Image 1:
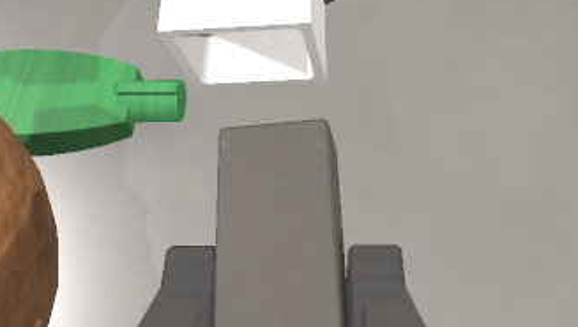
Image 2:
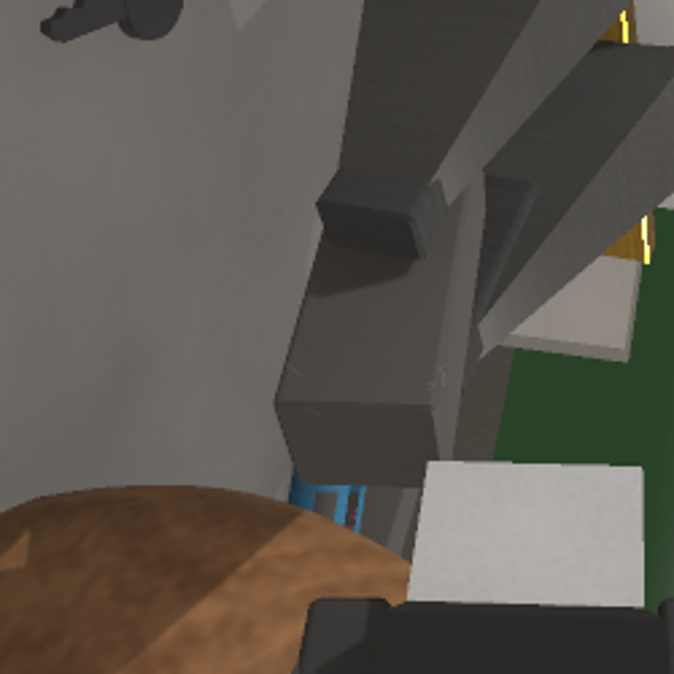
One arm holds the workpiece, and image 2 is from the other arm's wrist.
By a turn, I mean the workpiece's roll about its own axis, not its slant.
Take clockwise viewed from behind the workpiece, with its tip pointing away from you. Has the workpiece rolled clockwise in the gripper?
No
